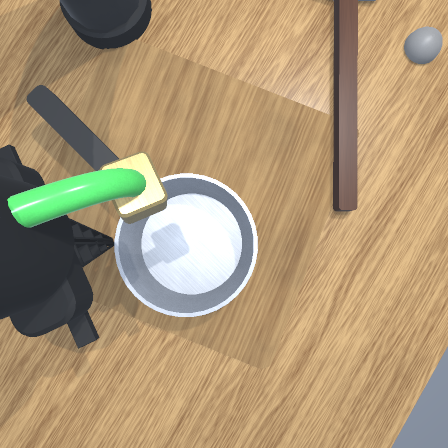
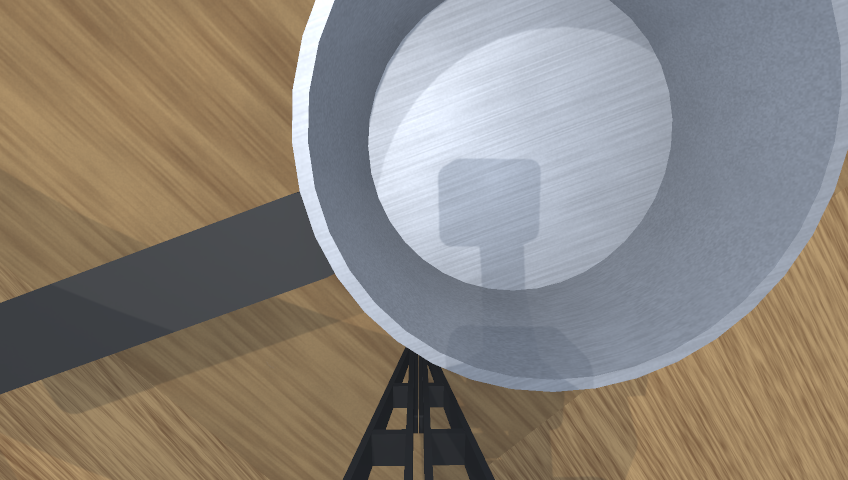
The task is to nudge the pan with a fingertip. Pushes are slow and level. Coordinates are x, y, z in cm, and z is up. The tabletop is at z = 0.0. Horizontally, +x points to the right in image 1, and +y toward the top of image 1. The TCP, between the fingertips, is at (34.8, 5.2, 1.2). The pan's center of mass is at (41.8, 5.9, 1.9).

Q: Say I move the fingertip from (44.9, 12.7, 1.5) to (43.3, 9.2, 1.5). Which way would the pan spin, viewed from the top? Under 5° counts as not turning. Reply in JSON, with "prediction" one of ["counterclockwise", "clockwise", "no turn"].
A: {"prediction": "no turn"}
